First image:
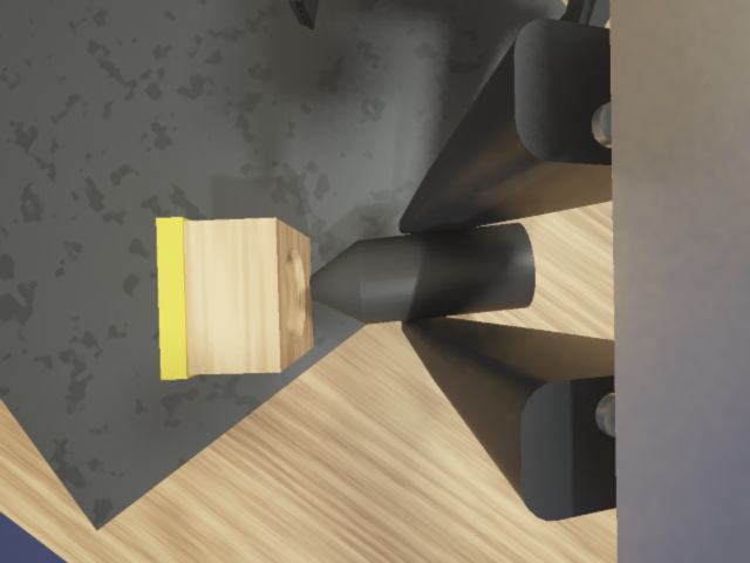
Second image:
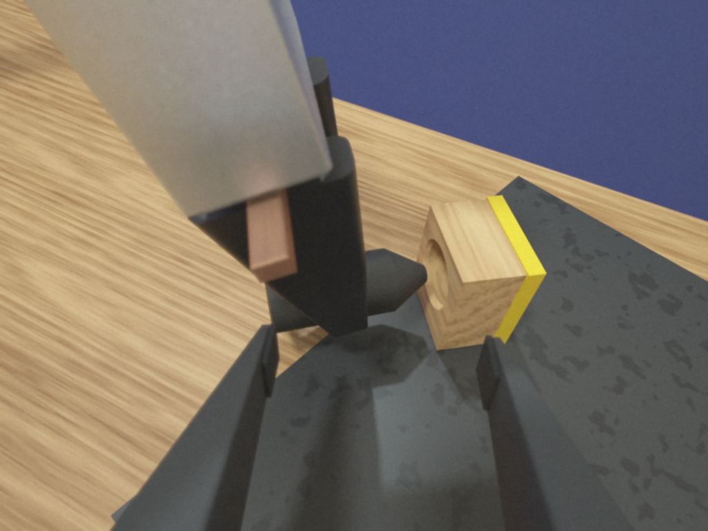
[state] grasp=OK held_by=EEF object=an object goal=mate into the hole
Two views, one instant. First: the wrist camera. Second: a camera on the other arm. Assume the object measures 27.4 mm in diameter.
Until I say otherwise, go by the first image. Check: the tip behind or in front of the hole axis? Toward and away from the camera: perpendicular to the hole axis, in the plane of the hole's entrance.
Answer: In front

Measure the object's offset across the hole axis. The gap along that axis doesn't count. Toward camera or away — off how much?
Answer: 4.2 mm toward the camera.

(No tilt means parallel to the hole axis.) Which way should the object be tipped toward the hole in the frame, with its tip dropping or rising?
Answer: rising

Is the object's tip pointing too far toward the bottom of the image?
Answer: Yes
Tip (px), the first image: (312, 287)
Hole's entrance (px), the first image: (295, 294)
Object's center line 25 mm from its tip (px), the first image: (388, 279)
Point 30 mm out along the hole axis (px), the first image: (385, 291)
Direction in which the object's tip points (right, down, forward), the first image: [-0.99, 0.11, 0.04]
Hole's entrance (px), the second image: (434, 274)
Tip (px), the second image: (424, 273)
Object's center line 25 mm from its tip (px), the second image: (368, 283)
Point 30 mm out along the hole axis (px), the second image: (368, 281)
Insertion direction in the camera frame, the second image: [0.98, -0.10, 0.17]
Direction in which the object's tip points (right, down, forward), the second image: [0.96, -0.16, 0.22]
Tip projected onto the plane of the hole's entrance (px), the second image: (438, 272)
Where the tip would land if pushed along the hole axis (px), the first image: (292, 288)
